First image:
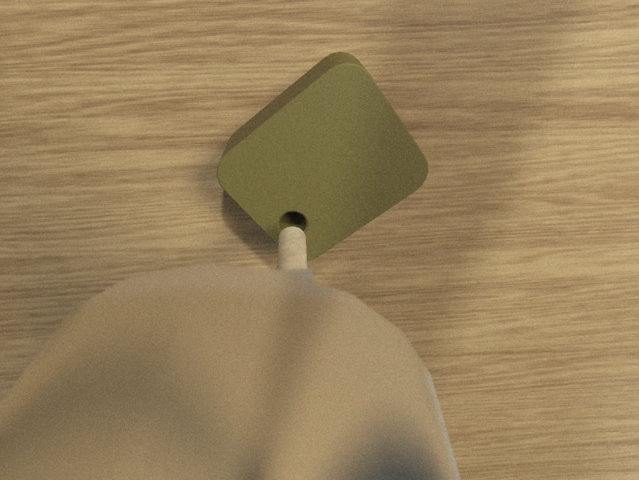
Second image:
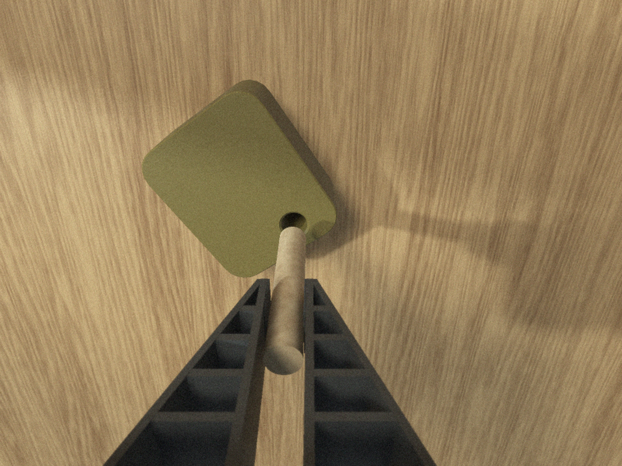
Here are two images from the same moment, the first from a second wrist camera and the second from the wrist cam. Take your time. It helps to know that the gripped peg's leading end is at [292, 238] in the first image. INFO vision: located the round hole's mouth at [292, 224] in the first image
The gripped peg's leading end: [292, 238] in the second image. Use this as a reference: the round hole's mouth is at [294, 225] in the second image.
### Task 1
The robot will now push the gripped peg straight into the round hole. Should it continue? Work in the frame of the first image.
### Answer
Yes. It's lined up and straight, so push it straight in.
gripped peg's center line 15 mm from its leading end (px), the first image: [292, 258]
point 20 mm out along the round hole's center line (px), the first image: [292, 248]
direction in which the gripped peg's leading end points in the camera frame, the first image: [-0.05, -0.50, 0.86]
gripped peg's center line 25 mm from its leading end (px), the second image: [290, 270]
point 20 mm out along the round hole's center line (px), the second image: [292, 247]
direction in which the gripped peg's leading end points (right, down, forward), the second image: [0.00, -0.46, 0.89]
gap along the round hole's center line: 12.1 mm
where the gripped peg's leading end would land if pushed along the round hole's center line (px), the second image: [293, 225]
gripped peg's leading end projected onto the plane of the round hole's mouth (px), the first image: [292, 224]
